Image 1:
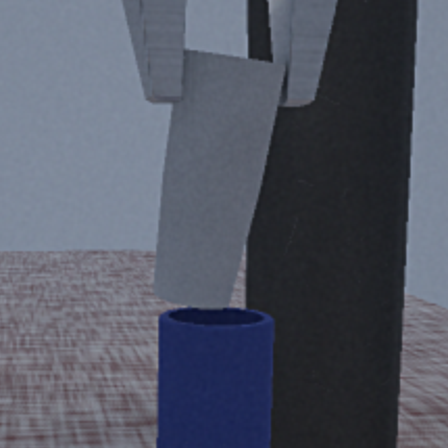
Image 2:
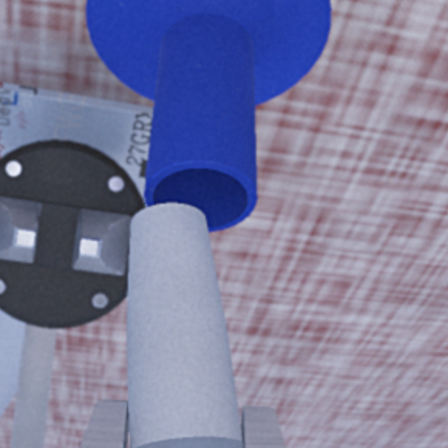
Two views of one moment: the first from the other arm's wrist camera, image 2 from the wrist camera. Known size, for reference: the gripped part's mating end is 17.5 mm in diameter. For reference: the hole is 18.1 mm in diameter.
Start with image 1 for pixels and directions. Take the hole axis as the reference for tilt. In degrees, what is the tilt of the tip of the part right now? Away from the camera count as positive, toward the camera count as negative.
+4°
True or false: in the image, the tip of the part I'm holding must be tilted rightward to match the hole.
True
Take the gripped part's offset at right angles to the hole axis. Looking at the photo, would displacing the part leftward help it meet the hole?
No
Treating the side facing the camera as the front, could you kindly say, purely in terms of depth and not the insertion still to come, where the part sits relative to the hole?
In front of it
